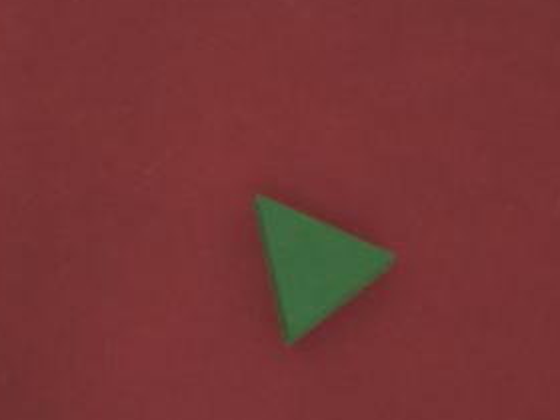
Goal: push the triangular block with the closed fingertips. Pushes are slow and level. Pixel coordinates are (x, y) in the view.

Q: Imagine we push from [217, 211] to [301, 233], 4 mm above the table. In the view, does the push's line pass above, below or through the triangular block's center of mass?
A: Above it

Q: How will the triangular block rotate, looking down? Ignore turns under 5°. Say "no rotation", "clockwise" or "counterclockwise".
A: clockwise
